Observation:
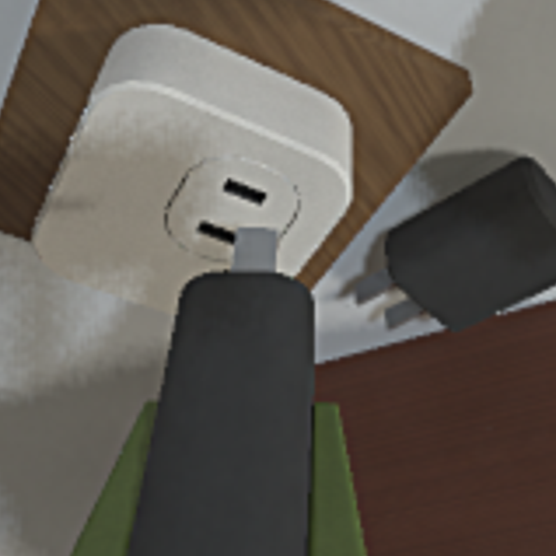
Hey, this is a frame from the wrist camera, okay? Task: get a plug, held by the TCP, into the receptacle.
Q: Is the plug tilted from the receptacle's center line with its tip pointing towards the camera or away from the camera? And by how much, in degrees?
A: 0°
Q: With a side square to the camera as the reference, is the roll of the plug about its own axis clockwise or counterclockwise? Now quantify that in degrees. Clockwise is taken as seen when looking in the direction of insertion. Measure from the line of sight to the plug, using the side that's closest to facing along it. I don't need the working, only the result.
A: Counterclockwise, 7°
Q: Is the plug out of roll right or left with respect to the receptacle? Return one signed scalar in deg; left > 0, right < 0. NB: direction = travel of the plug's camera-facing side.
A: 28
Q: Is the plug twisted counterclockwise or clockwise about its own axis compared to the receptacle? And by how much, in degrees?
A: Counterclockwise, 28°
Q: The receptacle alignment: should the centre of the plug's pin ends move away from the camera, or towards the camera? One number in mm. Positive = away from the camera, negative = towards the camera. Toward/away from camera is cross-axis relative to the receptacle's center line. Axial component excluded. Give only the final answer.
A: 15.6
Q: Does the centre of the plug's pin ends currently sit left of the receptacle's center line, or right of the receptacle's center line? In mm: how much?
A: Right, 6.0 mm
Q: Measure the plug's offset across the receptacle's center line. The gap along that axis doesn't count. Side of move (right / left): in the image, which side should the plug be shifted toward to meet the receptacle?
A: Left
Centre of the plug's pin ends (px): (259, 257)
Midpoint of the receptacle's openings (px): (231, 213)
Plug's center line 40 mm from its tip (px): (233, 500)
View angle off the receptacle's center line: 45°
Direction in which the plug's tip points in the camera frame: [0.00, -0.65, 0.76]
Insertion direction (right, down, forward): [0.00, -0.65, 0.76]
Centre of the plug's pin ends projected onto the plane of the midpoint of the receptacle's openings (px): (270, 157)
